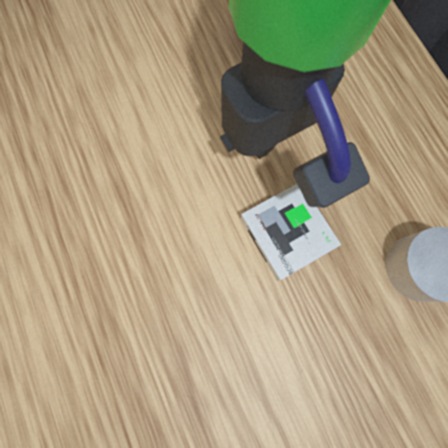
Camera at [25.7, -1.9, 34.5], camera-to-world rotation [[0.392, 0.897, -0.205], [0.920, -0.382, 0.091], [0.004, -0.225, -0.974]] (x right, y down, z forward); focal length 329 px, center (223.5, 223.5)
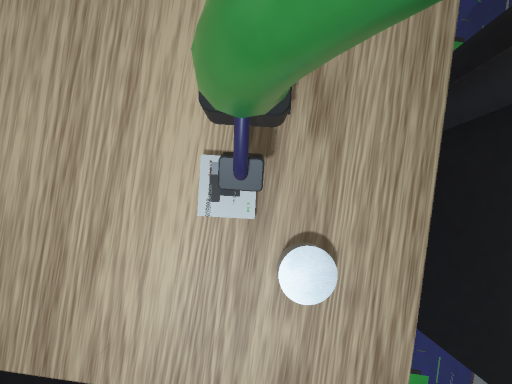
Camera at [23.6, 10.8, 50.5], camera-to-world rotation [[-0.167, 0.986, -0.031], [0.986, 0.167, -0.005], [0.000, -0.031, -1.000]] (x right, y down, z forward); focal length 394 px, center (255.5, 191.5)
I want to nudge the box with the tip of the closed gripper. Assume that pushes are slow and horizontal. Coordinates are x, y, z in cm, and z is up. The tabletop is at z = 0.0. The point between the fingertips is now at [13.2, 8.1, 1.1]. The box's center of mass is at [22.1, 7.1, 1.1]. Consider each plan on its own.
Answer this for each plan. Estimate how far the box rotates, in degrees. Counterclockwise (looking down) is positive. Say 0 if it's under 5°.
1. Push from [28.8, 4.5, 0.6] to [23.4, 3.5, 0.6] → -26
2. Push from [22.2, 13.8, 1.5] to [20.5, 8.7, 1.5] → 17
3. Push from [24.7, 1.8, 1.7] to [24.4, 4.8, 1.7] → 11
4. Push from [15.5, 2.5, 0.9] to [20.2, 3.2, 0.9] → 13
